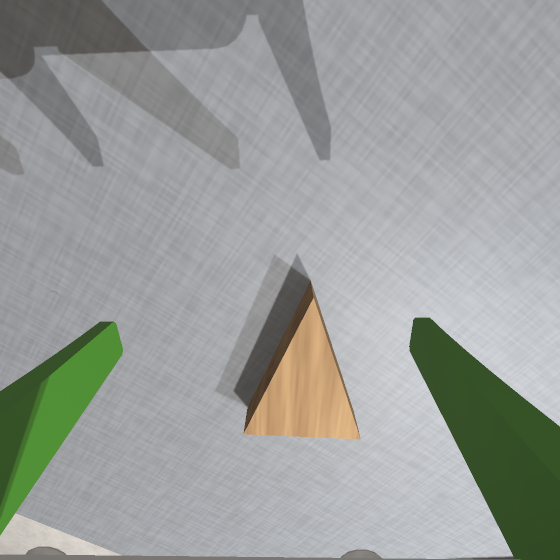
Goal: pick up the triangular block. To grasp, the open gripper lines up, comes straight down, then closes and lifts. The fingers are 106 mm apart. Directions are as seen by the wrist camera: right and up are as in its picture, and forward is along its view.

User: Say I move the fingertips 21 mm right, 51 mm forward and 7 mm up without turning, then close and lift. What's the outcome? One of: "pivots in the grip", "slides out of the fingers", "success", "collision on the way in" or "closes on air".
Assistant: closes on air
